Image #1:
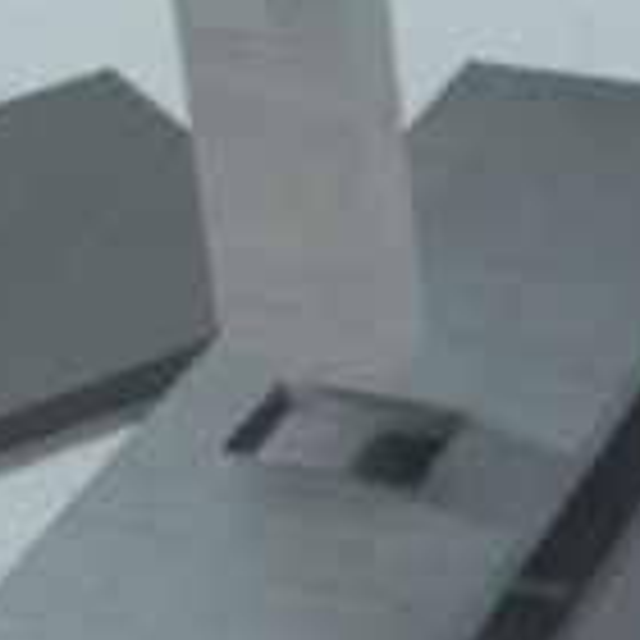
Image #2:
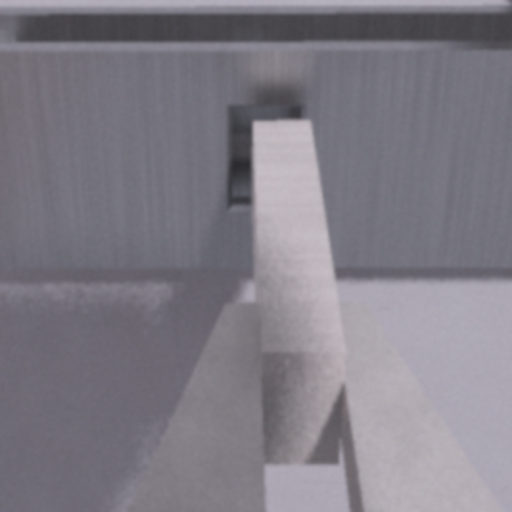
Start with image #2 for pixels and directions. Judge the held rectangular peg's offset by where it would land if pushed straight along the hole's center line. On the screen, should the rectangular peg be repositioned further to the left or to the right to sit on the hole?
It should be repositioned further to the left.
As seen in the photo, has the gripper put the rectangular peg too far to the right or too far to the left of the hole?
It has put it too far to the right.
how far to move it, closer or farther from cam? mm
farther, 2.5 mm
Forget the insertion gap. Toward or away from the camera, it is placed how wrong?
Too much toward the camera
